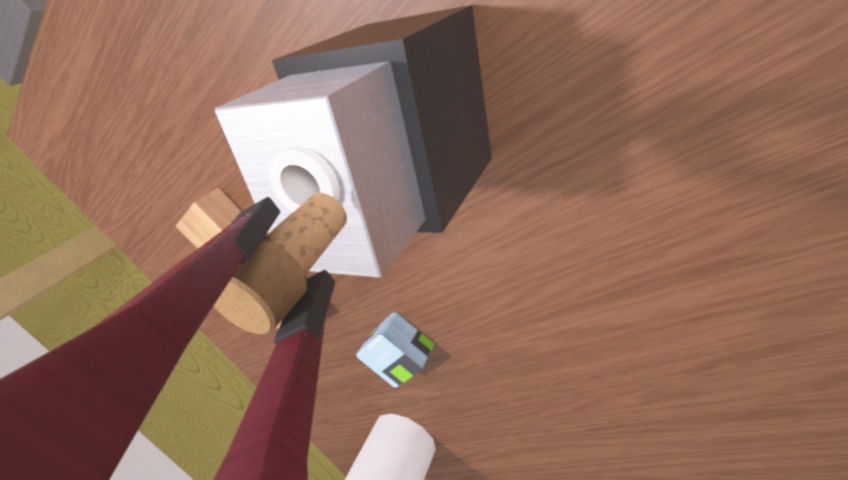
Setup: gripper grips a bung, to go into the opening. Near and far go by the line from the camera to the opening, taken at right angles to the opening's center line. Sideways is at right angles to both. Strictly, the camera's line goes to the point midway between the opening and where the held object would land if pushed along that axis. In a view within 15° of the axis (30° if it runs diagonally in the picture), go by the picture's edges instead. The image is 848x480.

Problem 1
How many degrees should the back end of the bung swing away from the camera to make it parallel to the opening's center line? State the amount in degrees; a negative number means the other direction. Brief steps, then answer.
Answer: If it were straight, the bung would be seen about 46° from end-on
It's seen about 52° from end-on
Its back end leans 52 - 46 = 6° further from the camera, so its tip points nearer to the camera
So: -6

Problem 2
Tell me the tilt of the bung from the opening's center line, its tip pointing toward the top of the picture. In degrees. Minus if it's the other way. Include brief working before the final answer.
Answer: Tip at x=328, y=210
30 mm back along its center line: x=272, y=269
If it were straight, that would be at x=272, y=261
The difference has a component of 6.4 px toward the bottom of the picture
At about 3.51 px/mm, that's 6.4 / 3.51 = 1.8 mm
Its back end leans asin(1.8 / 30) = 3° that way, so its tip points toward the top of the picture
So: 3

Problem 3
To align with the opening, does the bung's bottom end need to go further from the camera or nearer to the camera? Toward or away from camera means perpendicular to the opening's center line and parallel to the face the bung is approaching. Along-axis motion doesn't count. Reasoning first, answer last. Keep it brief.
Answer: Tip at x=328, y=210, opening at x=300, y=186
Gap along the axis ≈ 8.7 mm
Pushed straight in, it lands at x=341, y=198
Its miss has a component of 23.4 px nearer to the camera
Scale that way ≈ 1.99 px/mm
Offset = 23.4 / 1.99 = 11.8 mm
So: Further

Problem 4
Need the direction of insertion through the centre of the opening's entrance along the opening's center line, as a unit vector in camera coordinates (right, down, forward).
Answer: [0.38, -0.53, 0.75]

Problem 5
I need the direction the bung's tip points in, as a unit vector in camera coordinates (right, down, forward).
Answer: [0.40, -0.61, 0.68]
